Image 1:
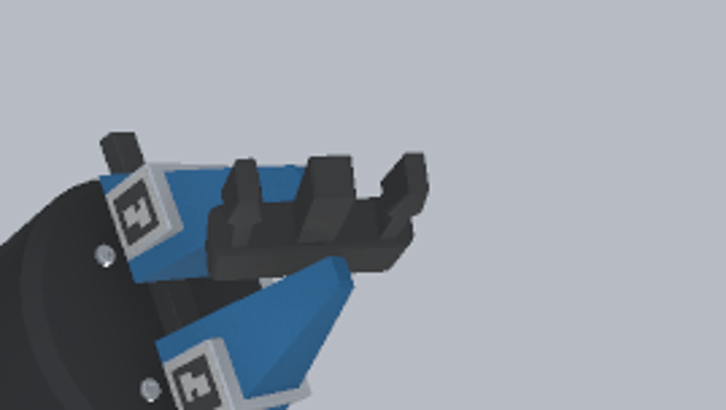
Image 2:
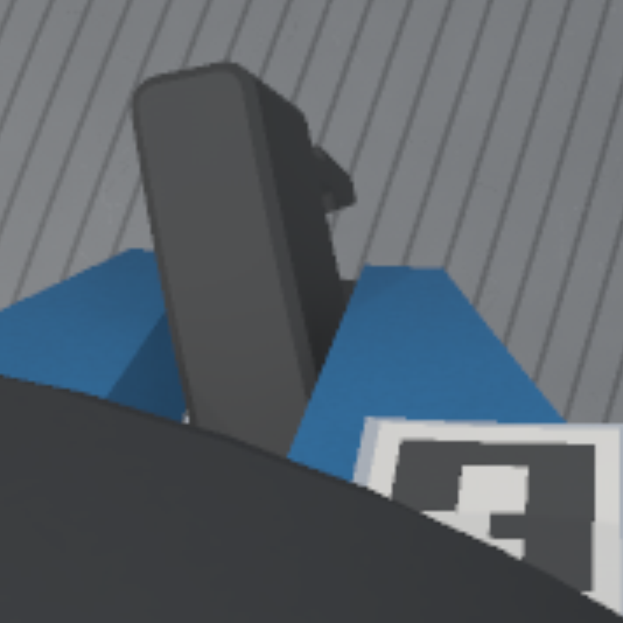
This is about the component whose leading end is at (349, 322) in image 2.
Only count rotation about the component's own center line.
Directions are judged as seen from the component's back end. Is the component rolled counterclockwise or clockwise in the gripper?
counterclockwise
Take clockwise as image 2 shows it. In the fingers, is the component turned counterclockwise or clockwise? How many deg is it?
counterclockwise, 14.5 degrees
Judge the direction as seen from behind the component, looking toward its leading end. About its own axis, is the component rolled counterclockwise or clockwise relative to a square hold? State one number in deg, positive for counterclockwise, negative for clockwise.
14.5
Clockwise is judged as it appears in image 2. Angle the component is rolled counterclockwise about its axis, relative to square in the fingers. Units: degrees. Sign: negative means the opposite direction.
14.5
